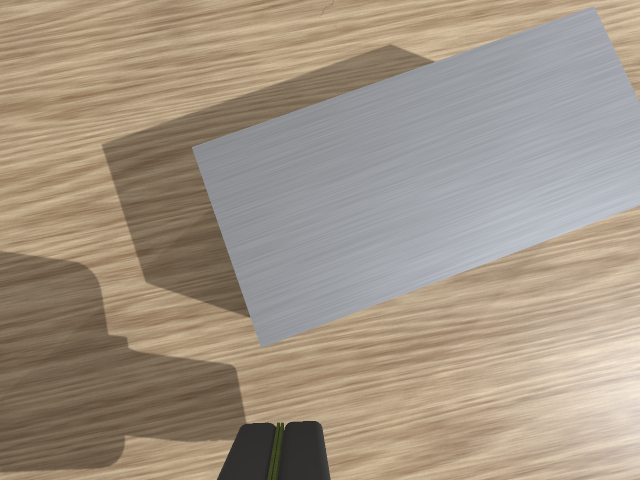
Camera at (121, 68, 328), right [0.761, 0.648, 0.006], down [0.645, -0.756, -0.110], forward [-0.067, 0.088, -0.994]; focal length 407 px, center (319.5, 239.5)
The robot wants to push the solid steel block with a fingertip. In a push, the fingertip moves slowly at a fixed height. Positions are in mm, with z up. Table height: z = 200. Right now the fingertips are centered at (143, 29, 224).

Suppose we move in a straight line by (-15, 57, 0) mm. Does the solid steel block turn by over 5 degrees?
Yes.

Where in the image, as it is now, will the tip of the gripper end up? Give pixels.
(383, 246)
